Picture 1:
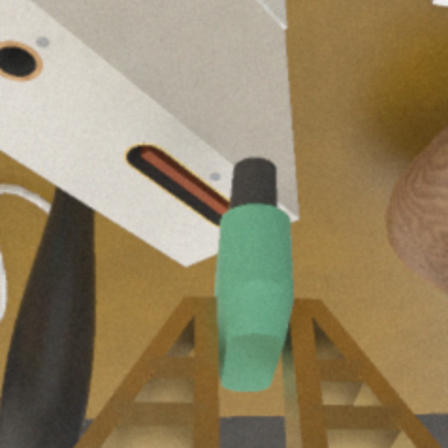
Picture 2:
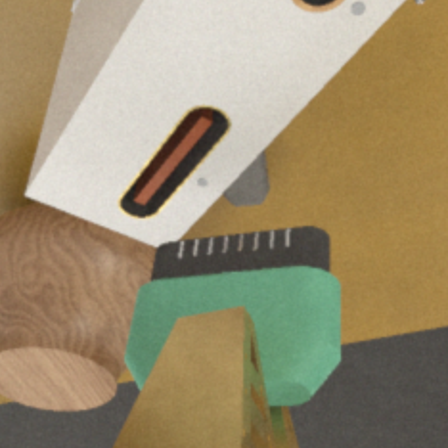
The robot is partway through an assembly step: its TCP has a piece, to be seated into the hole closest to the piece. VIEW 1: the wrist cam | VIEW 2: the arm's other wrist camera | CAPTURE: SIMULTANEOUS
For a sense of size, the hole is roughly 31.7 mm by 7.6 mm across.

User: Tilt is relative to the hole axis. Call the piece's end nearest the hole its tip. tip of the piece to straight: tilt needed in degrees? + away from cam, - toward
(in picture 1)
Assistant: +4°
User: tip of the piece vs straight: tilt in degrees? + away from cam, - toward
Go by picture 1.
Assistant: -4°
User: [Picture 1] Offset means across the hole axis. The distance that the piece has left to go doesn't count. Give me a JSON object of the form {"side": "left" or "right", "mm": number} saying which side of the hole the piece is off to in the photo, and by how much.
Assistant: {"side": "right", "mm": 11.0}
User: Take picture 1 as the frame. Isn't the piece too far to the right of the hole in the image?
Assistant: Yes
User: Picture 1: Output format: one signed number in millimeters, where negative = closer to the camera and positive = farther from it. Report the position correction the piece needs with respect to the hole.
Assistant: 9.4
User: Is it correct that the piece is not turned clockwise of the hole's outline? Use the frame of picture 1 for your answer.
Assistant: No
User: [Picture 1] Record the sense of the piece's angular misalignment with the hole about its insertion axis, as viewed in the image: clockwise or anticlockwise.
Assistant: clockwise
